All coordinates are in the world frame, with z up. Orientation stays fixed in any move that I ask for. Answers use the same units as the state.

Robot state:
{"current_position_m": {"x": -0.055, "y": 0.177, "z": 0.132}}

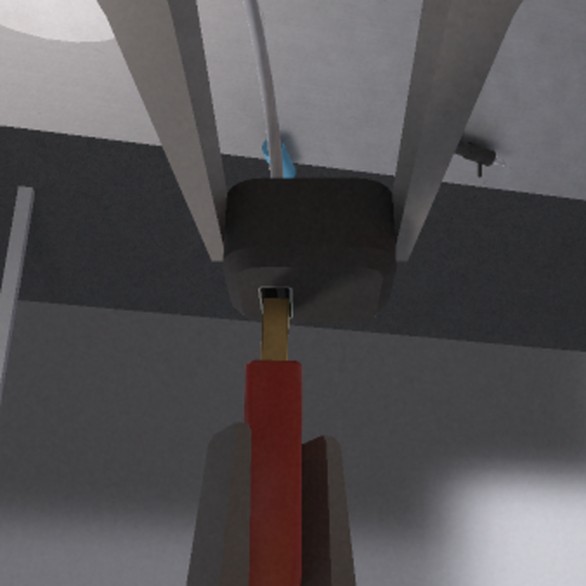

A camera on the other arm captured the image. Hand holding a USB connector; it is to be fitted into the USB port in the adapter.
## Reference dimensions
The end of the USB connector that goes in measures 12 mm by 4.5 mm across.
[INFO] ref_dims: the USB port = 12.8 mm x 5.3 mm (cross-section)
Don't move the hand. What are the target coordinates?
{"x": -0.055, "y": 0.177, "z": 0.132}
